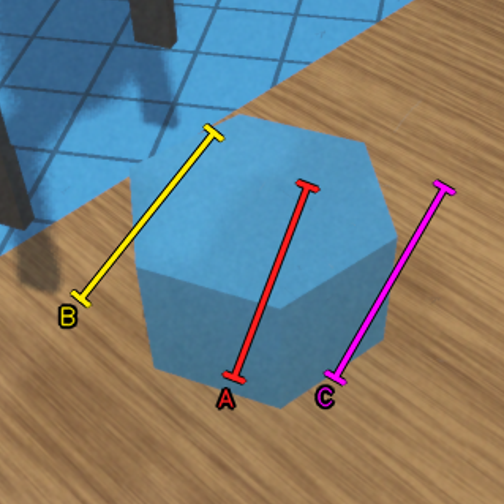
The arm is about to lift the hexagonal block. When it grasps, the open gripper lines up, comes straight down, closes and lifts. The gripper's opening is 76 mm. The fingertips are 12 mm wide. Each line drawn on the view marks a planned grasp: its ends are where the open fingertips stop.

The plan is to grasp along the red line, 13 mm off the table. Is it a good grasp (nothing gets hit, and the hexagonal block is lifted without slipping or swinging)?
Yes
